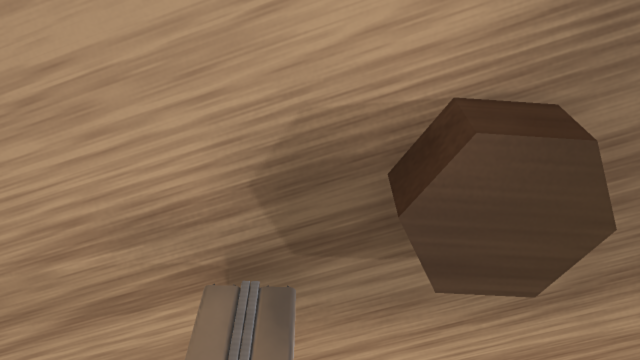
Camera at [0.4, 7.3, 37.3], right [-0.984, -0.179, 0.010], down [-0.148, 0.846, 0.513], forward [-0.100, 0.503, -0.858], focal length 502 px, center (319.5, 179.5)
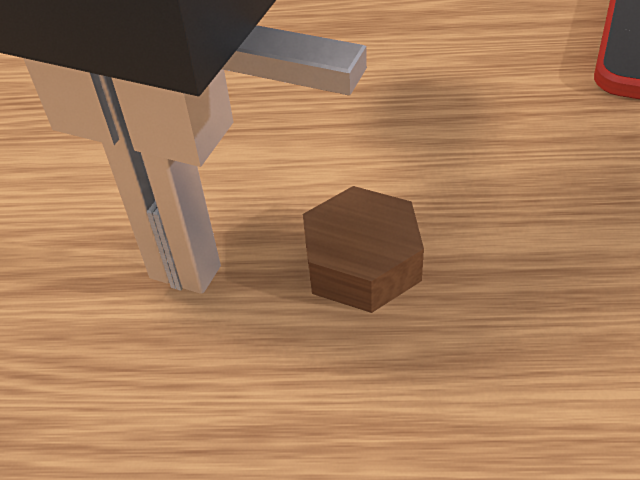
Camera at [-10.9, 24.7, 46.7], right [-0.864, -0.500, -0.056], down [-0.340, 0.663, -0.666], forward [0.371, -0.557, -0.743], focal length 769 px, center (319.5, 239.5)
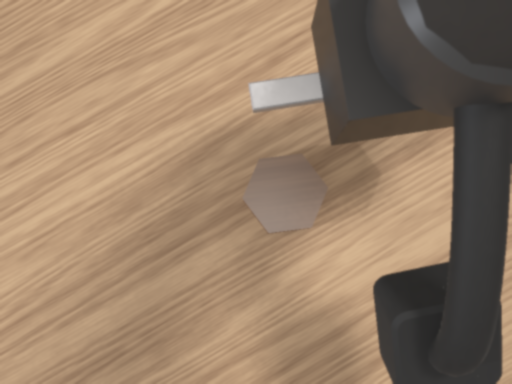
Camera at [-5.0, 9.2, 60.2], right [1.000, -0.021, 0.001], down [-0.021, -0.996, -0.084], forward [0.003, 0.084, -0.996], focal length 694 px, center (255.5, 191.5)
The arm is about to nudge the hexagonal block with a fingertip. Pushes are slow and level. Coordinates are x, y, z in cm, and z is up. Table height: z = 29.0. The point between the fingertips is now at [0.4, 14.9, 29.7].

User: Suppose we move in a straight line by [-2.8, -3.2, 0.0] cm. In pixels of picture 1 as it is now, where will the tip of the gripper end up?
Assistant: [430, 190]

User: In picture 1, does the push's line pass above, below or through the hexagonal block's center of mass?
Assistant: Above it

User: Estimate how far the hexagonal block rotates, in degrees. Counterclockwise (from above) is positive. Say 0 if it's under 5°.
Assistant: -28
